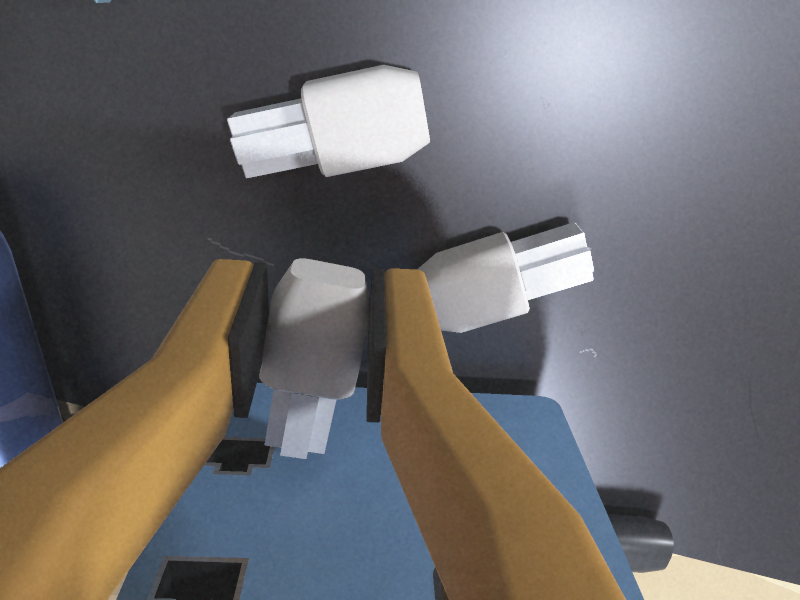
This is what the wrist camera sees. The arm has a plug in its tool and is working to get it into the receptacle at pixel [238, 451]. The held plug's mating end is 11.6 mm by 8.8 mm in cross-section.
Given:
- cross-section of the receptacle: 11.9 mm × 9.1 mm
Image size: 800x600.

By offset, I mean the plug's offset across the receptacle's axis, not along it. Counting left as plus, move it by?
11.2 mm
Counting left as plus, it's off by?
-11.2 mm
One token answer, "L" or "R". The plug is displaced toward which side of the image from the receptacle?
R
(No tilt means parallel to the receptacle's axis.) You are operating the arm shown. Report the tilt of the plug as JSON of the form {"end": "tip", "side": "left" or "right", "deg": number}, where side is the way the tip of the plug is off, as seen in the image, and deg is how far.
{"end": "tip", "side": "left", "deg": 9}
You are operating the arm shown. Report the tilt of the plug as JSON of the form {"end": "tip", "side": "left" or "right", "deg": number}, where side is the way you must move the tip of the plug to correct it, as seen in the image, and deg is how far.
{"end": "tip", "side": "right", "deg": 9}
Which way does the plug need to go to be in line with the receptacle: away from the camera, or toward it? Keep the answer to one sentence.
It needs to go away from the camera.
